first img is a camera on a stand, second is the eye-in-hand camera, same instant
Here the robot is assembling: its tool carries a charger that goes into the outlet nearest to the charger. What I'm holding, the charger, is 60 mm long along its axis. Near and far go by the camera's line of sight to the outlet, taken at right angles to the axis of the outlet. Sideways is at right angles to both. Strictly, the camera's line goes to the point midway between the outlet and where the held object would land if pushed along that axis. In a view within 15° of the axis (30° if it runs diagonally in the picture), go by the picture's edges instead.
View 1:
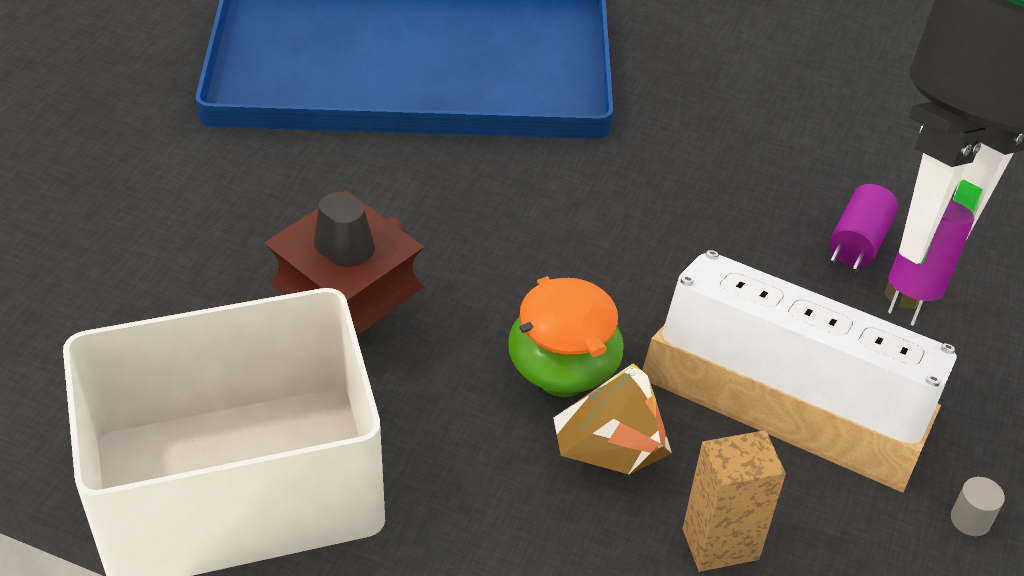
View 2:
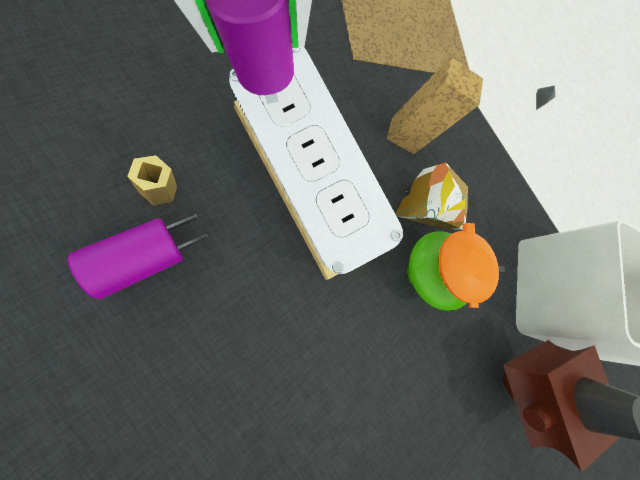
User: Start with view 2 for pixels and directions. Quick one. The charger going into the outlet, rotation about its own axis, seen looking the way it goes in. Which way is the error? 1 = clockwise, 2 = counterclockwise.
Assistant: 1
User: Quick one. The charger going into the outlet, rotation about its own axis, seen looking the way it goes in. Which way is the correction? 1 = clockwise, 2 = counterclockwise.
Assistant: 2
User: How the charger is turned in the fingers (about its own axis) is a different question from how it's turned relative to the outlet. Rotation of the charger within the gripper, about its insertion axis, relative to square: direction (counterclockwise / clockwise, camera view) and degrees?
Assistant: counterclockwise, 6°
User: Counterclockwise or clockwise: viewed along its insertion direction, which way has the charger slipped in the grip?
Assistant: It has slipped counterclockwise in the grip.
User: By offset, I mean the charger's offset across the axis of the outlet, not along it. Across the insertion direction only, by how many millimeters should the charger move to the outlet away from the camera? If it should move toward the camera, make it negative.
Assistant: +2.0 mm
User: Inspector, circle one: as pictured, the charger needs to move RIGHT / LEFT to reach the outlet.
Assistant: Right
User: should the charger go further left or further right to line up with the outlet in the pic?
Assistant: further right
